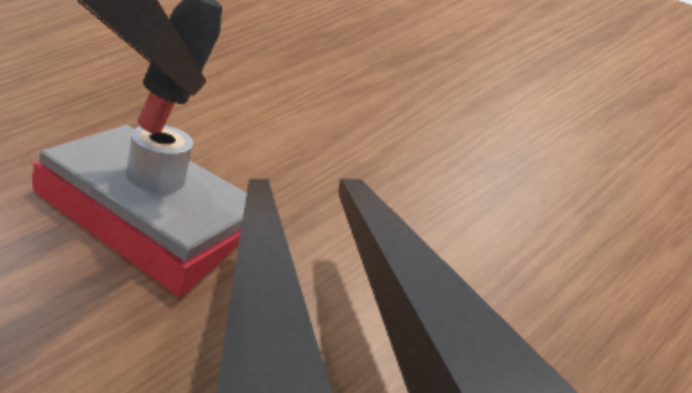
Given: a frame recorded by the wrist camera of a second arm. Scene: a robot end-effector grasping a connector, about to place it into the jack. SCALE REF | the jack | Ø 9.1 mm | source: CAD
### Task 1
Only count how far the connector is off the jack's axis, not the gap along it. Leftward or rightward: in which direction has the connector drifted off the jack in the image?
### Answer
Leftward

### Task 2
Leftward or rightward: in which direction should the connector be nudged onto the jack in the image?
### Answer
Rightward

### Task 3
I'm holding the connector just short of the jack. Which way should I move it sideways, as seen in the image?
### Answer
Right.

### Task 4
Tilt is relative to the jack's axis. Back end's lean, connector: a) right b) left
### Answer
a

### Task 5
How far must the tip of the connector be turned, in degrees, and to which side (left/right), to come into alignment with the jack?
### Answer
14 degrees, right

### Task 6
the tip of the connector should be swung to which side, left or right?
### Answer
right

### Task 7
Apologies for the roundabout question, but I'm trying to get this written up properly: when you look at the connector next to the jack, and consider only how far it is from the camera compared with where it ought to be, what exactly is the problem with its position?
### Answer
It's too close to the camera
